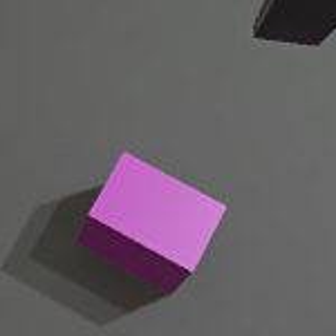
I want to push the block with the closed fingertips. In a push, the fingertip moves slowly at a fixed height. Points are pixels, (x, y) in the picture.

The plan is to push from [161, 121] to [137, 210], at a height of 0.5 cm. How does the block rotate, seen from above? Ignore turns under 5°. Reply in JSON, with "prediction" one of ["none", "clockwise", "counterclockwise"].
{"prediction": "counterclockwise"}
